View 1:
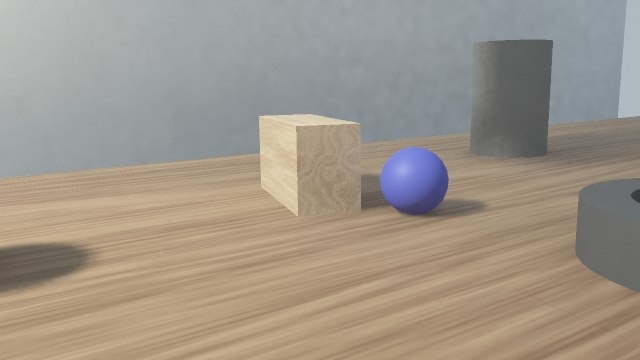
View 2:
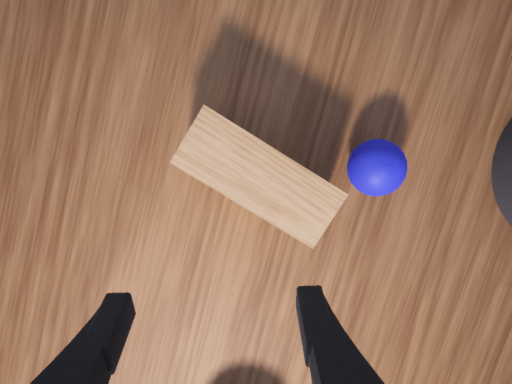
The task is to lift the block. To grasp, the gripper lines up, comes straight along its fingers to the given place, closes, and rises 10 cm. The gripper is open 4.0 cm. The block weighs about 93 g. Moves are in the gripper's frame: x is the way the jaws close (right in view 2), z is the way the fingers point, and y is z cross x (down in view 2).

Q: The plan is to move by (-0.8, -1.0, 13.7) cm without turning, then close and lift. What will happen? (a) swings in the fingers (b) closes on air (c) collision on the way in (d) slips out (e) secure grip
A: d

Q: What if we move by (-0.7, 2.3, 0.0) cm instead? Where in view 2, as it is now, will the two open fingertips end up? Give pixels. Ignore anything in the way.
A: (125, 366) and (269, 360)

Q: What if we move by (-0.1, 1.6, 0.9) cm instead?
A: (148, 320) and (285, 315)

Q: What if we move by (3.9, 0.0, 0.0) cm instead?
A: (290, 297) and (450, 291)

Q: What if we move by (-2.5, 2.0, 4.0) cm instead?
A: (105, 265) and (212, 262)
